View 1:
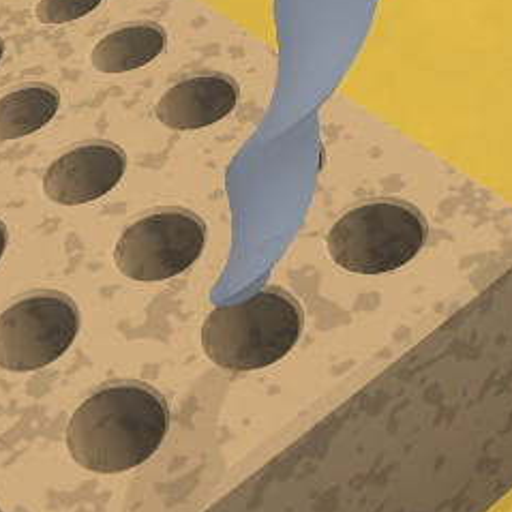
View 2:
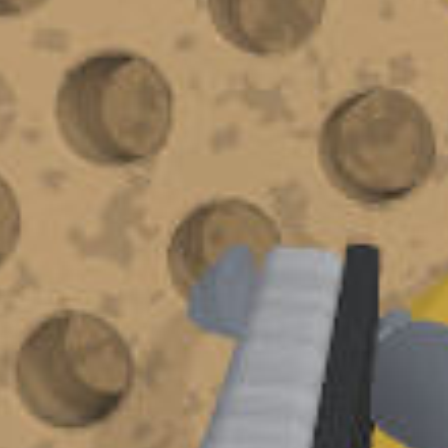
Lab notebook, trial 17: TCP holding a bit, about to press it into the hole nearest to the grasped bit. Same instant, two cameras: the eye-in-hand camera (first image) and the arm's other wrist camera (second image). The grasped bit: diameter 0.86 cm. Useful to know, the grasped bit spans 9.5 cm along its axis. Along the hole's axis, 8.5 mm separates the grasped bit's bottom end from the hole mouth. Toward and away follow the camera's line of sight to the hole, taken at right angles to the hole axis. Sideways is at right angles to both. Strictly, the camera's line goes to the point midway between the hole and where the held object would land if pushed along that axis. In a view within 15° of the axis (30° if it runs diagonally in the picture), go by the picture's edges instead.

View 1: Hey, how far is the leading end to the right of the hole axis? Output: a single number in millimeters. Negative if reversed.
0.7
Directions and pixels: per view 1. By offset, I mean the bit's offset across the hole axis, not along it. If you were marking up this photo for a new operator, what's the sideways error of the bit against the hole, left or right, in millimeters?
Right, 0.7 mm
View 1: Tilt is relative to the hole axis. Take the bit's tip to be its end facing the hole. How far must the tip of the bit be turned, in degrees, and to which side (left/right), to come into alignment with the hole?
22 degrees, right
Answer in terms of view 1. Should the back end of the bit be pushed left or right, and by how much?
Left, 22°
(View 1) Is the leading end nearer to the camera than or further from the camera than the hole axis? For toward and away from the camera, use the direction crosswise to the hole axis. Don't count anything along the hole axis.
Nearer
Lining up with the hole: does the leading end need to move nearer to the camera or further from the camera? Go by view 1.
Further
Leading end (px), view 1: (240, 283)
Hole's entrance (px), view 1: (248, 326)
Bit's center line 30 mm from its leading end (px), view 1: (307, 56)
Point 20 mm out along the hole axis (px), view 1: (204, 193)
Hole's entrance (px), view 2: (222, 260)
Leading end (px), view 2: (220, 284)
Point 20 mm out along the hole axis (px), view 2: (189, 280)
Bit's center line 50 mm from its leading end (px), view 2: (404, 373)
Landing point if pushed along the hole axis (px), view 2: (233, 275)
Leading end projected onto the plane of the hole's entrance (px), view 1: (258, 335)
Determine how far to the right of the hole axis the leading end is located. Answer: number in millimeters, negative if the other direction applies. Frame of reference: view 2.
1.1
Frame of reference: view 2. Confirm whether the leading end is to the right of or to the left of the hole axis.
Right
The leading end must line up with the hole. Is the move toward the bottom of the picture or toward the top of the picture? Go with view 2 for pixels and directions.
Up
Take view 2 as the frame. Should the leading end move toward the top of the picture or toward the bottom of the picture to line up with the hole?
Up
